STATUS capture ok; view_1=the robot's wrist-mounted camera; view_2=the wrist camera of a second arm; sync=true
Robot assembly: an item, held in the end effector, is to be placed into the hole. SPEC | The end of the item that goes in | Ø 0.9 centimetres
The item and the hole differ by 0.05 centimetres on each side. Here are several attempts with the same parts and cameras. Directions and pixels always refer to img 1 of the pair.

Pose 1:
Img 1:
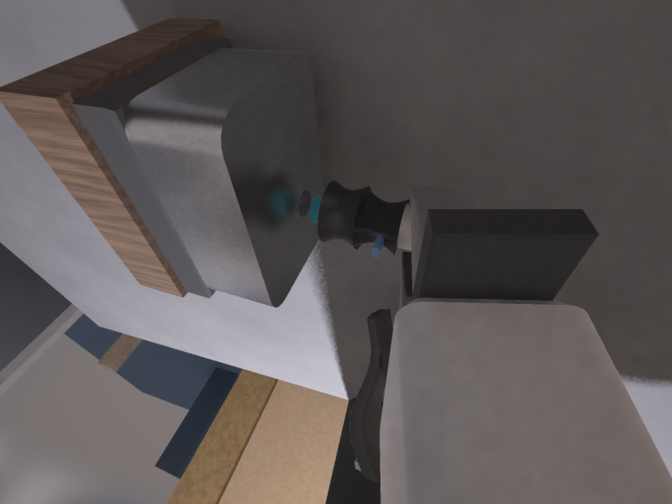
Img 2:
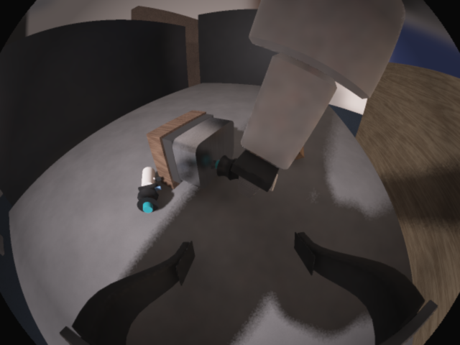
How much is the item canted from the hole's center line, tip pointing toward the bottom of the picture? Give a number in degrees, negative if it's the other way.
0
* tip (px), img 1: (314, 208)

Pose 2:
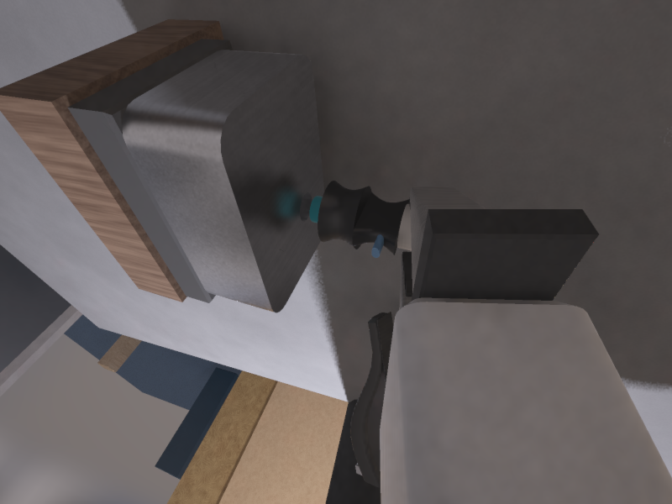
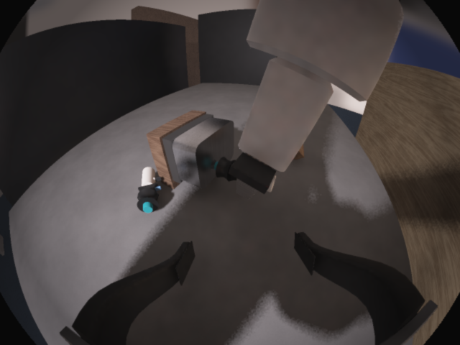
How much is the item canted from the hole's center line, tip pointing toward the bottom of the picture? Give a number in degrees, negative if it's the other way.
0
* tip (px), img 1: (314, 208)

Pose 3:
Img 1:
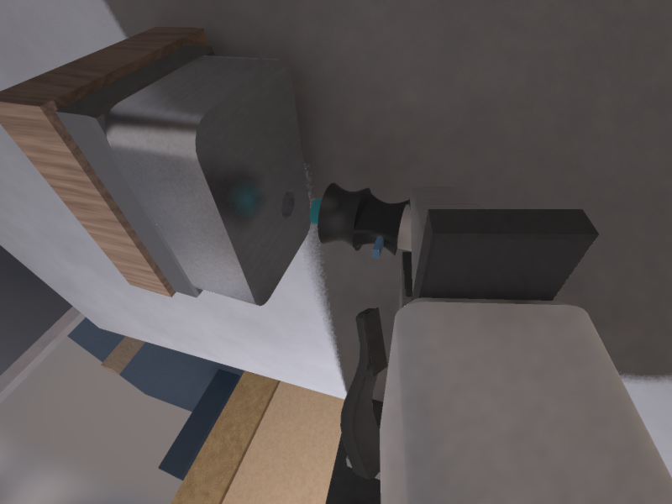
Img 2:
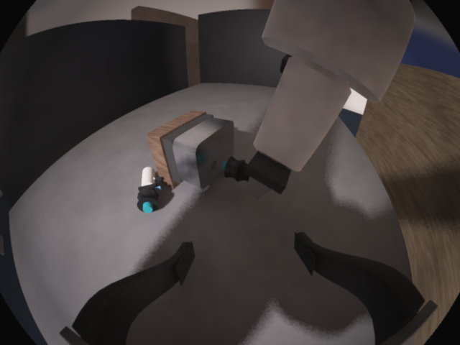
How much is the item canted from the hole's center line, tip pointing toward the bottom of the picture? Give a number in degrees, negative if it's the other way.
1
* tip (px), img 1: (314, 211)

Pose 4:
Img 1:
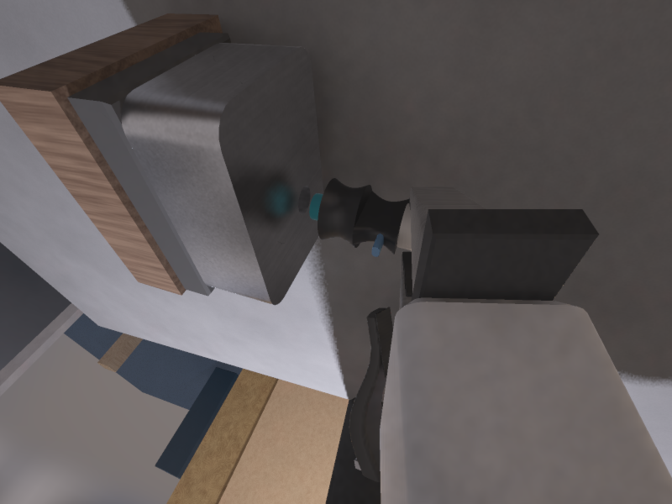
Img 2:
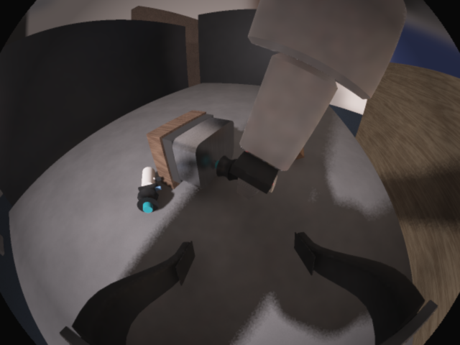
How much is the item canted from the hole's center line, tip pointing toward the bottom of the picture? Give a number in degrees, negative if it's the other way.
-1
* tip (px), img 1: (314, 206)

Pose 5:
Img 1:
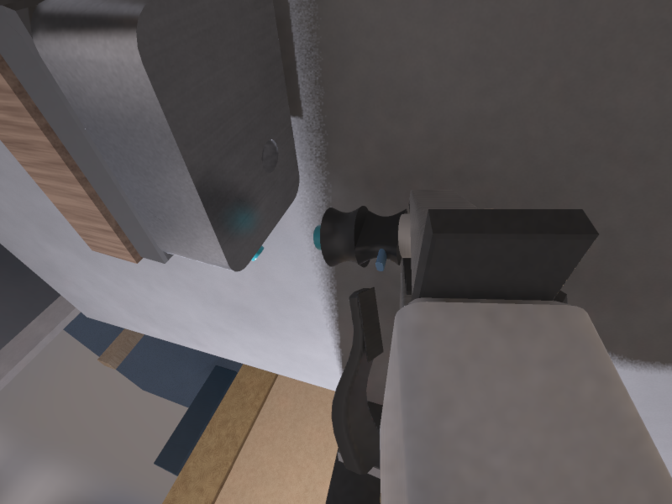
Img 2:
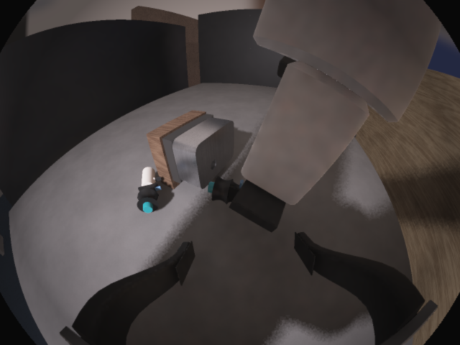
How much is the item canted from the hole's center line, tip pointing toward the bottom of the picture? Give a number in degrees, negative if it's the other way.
13
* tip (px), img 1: (318, 237)

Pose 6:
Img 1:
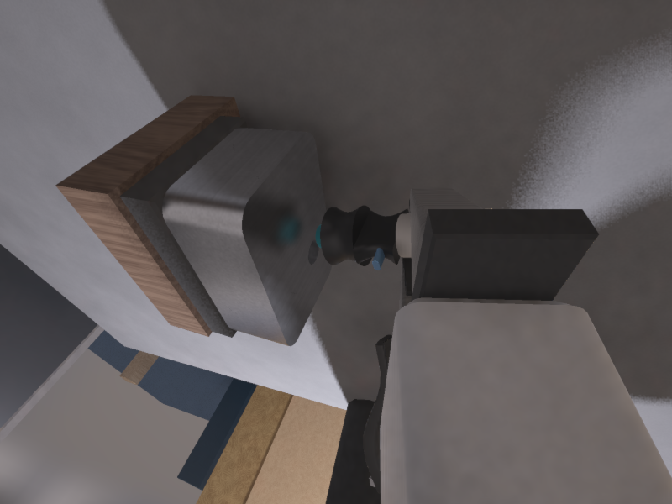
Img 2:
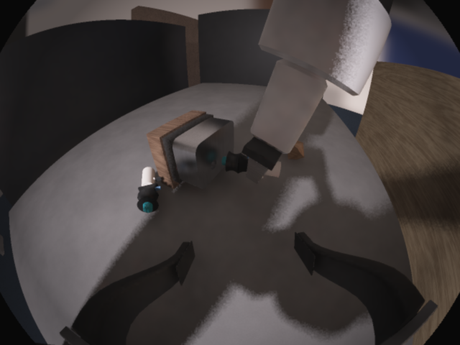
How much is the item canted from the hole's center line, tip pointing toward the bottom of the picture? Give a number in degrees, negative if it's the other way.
9
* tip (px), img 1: (321, 236)
